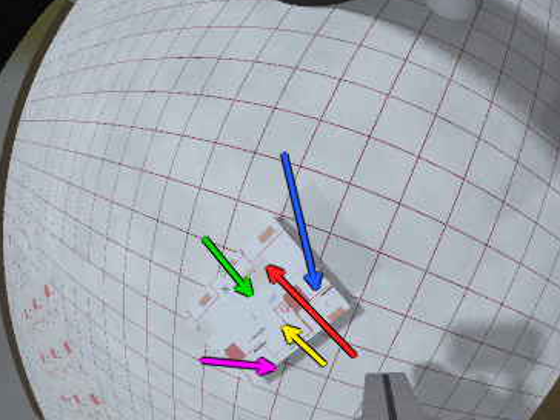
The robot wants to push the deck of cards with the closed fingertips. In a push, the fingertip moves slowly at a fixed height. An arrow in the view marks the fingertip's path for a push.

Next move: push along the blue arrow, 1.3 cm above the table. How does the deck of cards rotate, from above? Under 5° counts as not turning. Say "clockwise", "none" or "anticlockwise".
clockwise
